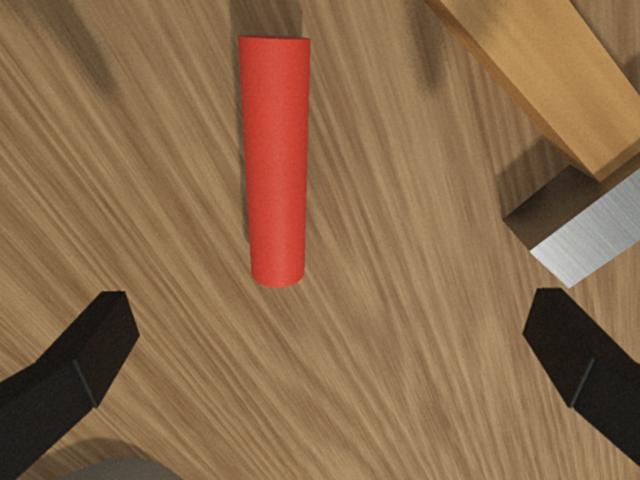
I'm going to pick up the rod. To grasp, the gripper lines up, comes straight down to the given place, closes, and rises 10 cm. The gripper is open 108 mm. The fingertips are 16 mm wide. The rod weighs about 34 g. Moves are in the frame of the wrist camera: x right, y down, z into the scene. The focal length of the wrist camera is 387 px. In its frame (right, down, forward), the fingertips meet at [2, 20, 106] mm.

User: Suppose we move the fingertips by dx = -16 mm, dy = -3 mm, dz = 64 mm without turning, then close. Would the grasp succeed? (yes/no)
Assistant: yes

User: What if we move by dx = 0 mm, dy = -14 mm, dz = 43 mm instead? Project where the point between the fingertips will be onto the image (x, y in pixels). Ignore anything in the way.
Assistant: [326, 254]

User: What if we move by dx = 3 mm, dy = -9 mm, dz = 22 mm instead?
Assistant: [335, 273]
